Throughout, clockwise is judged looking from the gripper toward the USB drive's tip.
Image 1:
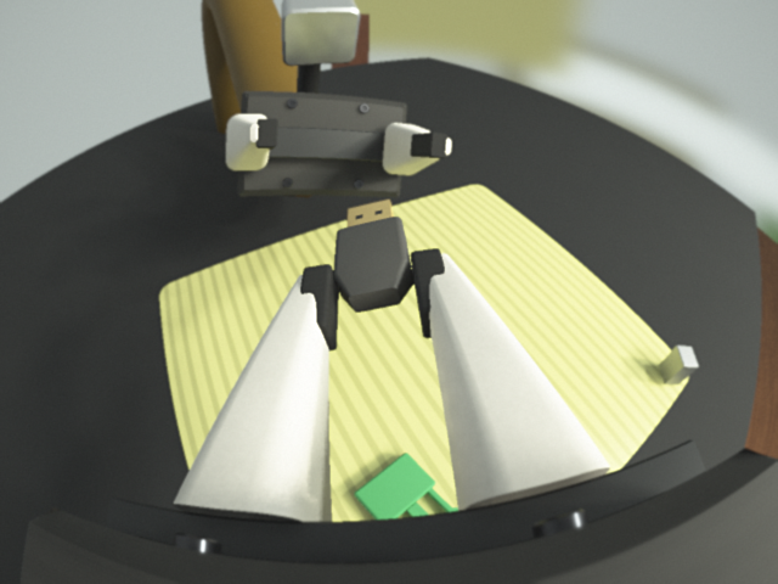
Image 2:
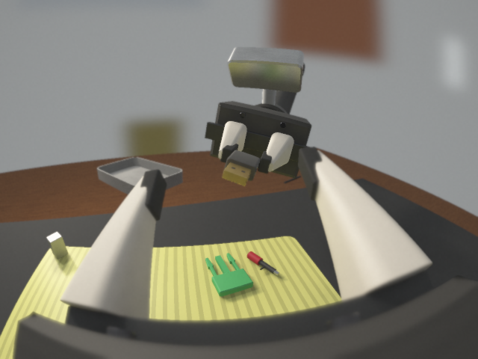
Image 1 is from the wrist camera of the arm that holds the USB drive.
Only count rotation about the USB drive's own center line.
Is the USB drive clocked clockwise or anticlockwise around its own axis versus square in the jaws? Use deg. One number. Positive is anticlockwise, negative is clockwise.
5
